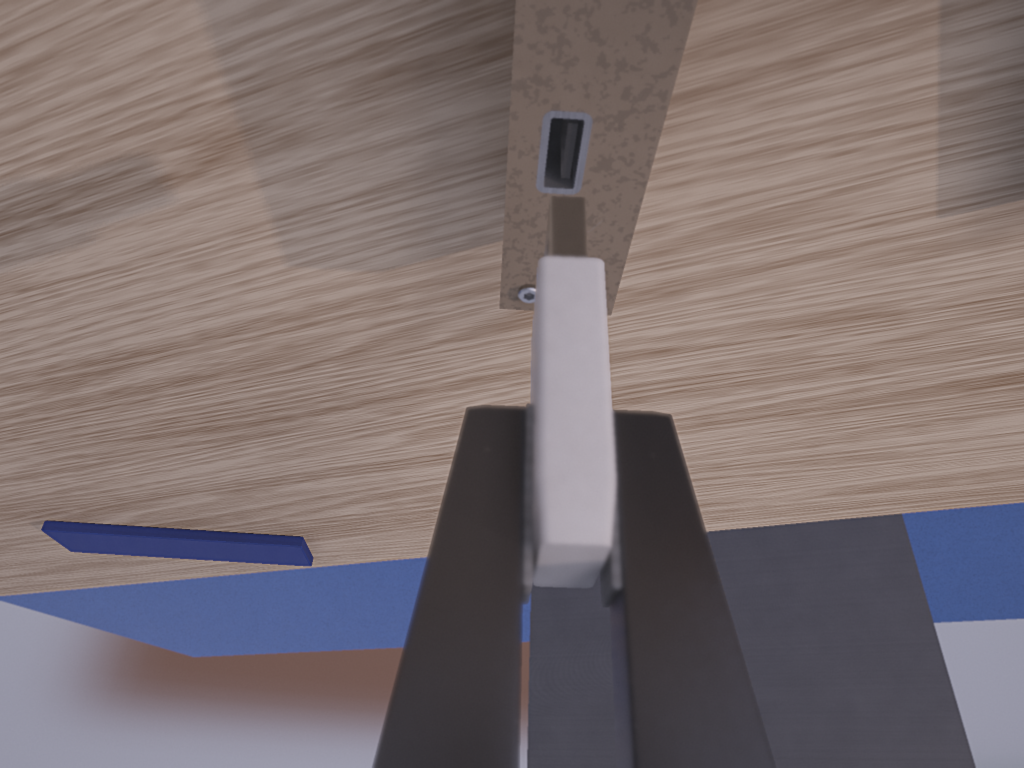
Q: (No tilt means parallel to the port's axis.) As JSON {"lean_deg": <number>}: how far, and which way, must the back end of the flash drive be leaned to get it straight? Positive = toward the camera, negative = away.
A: {"lean_deg": 2}
